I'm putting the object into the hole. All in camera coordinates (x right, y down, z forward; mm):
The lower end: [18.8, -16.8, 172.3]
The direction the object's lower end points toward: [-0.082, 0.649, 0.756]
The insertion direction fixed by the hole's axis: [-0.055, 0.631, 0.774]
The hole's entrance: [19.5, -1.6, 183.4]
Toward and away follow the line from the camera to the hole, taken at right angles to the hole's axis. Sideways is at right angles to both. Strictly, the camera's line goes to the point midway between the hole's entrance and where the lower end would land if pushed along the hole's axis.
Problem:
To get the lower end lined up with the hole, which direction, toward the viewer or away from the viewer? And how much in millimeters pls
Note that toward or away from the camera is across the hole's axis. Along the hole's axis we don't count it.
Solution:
4.3 mm toward
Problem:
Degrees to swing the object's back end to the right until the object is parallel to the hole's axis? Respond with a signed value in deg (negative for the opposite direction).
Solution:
-1
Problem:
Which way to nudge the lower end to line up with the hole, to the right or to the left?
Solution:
right
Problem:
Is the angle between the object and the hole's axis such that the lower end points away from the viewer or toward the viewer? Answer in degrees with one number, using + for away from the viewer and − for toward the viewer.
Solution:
-2
